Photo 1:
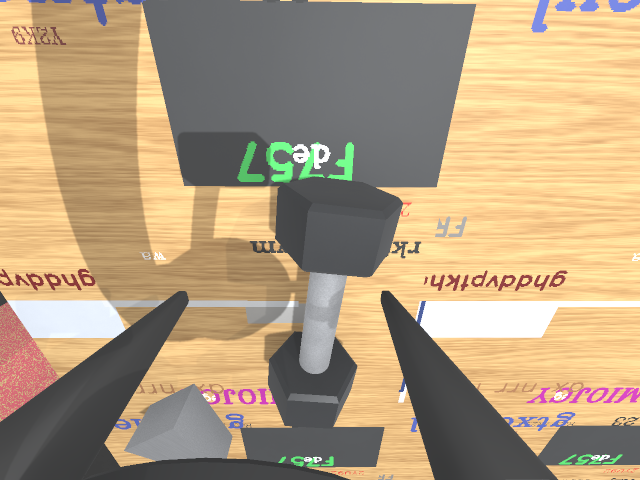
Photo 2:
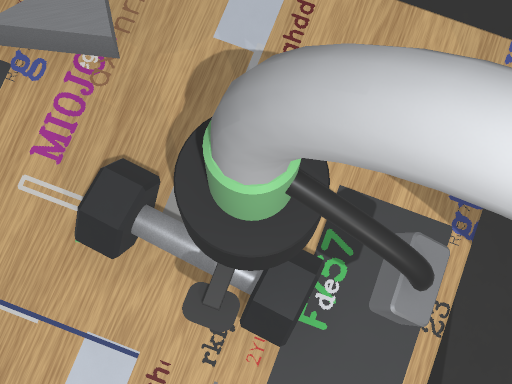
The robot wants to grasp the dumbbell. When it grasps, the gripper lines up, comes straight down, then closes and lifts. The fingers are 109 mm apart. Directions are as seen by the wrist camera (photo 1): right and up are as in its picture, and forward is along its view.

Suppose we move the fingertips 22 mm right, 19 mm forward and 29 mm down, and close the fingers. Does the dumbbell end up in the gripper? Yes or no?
No
